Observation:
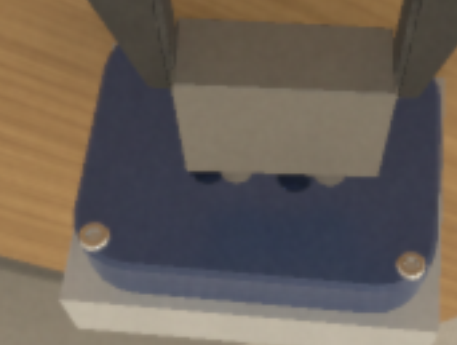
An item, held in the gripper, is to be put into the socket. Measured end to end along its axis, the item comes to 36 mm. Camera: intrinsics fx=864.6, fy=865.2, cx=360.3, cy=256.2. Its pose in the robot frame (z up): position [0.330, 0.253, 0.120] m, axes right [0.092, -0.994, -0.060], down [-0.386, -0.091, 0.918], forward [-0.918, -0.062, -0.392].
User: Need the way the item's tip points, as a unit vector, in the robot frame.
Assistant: [-1.00, 0.00, 0.00]

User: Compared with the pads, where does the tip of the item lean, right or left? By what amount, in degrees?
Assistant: 0.2° left

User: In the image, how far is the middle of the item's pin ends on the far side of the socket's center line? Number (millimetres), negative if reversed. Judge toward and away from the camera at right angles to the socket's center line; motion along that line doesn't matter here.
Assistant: -5.6

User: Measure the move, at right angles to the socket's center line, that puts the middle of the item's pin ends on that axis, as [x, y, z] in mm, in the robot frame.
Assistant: [0.0, 6.7, -4.9]

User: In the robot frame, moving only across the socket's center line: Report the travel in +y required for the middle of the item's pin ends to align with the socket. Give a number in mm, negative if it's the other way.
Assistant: 6.7

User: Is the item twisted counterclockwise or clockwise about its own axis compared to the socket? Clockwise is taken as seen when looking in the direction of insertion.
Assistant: Counterclockwise

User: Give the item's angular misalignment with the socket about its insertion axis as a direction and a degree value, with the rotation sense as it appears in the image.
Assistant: anticlockwise 4.3 deg
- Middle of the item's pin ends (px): (283, 170)
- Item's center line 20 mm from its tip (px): (284, 114)
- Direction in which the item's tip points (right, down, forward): [-0.10, 0.39, 0.92]
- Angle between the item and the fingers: 0.2°
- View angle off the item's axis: 28.5°
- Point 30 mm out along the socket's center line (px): (247, 86)
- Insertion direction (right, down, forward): [-0.09, 0.39, 0.92]
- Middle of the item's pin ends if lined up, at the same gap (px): (250, 145)
